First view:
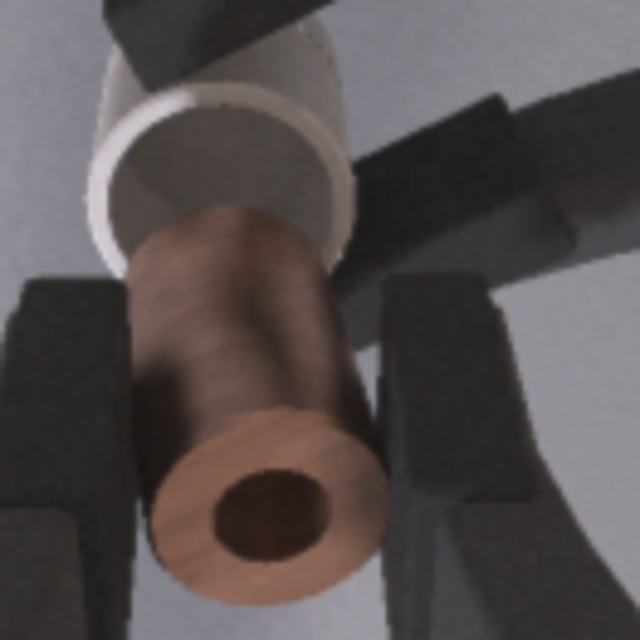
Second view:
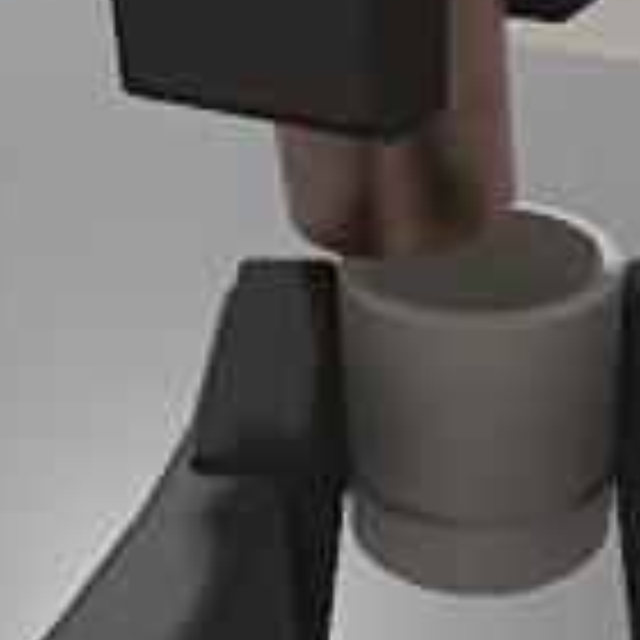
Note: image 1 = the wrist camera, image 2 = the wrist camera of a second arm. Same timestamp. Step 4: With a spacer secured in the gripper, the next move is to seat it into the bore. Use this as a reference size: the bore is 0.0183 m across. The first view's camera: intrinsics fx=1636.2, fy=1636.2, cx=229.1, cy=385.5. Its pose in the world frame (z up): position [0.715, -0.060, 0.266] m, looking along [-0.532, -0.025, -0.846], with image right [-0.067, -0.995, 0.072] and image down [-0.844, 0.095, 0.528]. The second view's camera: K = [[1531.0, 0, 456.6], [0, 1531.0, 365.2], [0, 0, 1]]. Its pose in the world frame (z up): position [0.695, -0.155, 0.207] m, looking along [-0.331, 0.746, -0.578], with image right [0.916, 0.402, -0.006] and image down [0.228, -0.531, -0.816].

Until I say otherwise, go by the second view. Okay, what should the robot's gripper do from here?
Swing the spacer's back end 4° right and 6° to the far side, pivoting on its tip. Move the spacer 5.8 mm right and 2.8 mm to the near side. Then guide it straight in.
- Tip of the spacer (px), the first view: (224,300)
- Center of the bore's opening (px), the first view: (220,208)
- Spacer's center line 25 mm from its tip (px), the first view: (267,496)
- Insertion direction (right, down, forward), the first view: [0.01, -0.56, 0.83]
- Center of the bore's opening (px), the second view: (480,256)
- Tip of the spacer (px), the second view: (402,198)
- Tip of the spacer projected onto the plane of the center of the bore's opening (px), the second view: (403,241)
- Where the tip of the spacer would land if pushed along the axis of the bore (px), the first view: (224,278)
